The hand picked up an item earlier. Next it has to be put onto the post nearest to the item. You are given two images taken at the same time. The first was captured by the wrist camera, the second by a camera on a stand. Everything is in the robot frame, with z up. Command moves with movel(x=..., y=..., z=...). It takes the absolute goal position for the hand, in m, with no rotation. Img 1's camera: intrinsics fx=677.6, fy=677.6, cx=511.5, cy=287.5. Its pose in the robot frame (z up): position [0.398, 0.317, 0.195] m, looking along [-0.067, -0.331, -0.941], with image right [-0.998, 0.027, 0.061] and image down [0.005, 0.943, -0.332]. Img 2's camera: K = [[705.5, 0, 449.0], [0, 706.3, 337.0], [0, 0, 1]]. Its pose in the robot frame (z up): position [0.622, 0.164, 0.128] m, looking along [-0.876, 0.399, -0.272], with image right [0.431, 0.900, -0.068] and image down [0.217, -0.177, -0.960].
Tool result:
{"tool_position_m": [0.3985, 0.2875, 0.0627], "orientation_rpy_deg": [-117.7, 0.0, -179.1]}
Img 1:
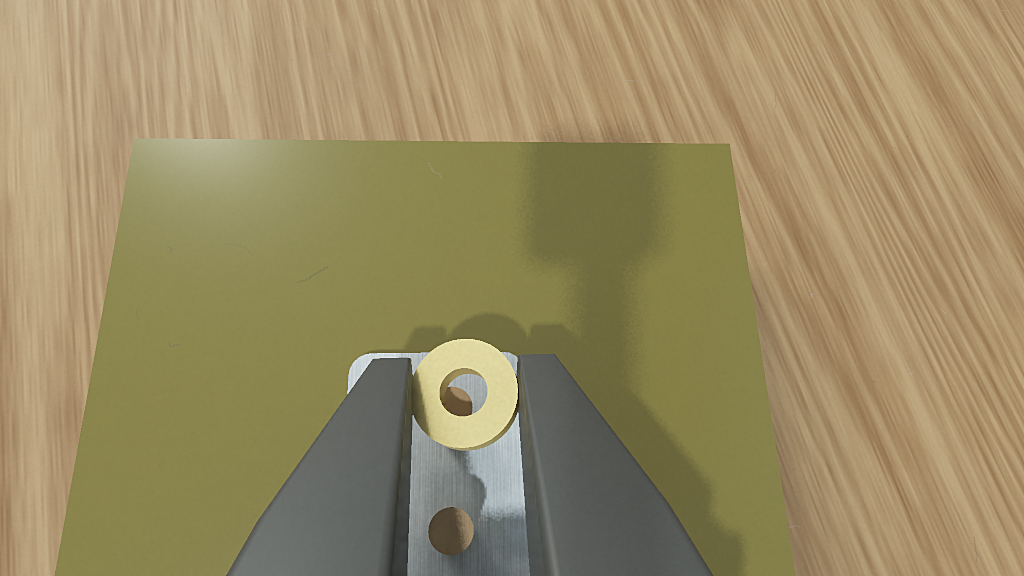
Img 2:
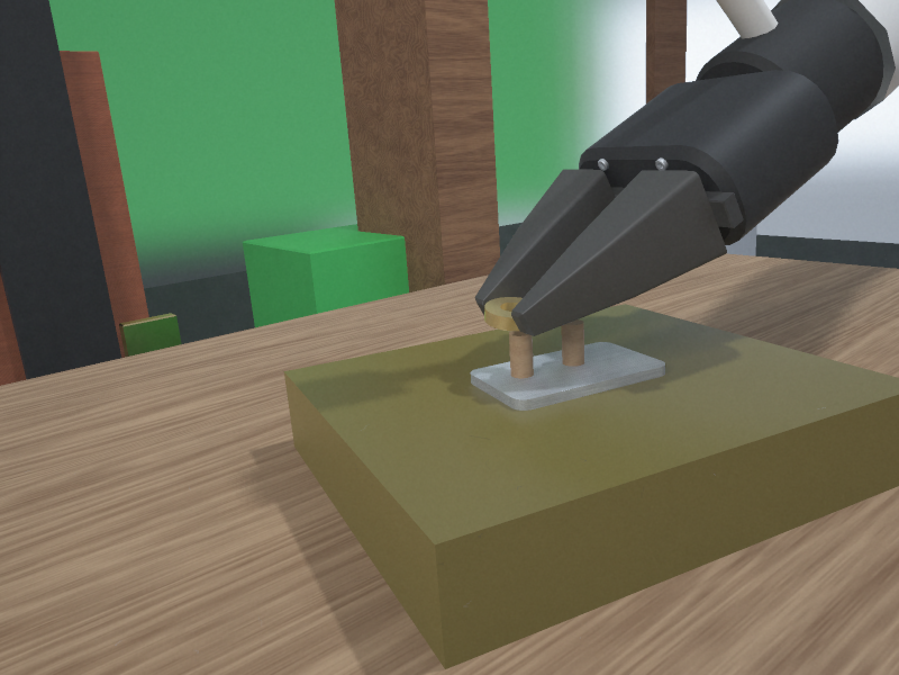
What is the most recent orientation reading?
[-117.7, 0.0, -179.1]
